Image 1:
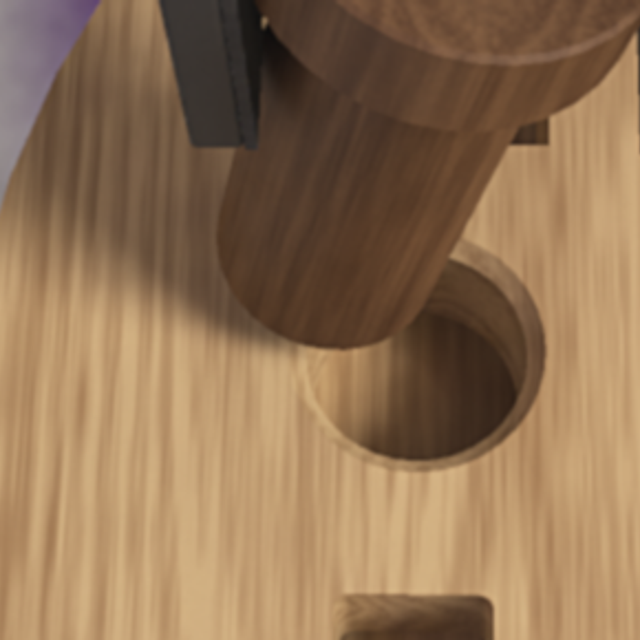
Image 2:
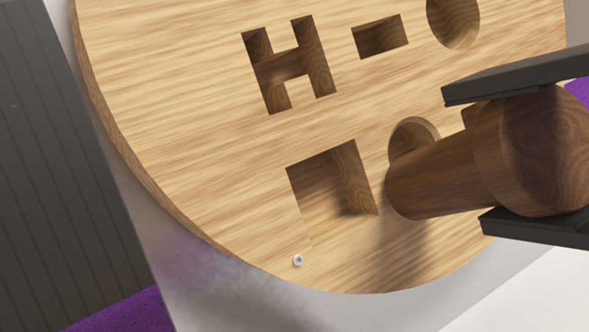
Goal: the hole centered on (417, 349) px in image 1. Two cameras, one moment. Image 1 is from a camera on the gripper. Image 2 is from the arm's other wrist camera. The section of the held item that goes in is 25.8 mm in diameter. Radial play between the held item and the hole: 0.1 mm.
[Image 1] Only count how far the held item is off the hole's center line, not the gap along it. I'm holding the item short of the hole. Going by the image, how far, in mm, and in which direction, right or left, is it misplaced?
10.1 mm, left
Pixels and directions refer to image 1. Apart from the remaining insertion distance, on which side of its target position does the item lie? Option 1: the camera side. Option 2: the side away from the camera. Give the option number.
2
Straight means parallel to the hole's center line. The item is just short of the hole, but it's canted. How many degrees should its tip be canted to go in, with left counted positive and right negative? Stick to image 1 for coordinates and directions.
-13°
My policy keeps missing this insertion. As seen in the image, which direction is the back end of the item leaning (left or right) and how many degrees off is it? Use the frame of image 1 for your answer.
Right, 13 degrees
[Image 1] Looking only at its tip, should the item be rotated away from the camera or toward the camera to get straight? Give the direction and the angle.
Away from the camera, 2°
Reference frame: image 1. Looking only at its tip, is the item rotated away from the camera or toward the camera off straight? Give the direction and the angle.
Toward the camera, 2°
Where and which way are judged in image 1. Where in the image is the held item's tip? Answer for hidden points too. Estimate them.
x=326, y=252
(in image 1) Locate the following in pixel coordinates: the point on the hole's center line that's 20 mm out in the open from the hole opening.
x=418, y=277
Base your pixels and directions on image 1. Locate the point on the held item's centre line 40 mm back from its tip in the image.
x=401, y=53
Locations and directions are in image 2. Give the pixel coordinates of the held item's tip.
x=411, y=187
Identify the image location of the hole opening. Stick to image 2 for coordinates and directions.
x=416, y=153
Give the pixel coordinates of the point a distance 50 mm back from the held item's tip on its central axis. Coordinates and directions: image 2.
x=508, y=158
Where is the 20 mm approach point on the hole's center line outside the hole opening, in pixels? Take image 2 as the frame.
x=454, y=150
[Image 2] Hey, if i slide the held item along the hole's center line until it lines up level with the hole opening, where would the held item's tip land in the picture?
x=405, y=187
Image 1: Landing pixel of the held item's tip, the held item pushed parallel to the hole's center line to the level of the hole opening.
x=327, y=265
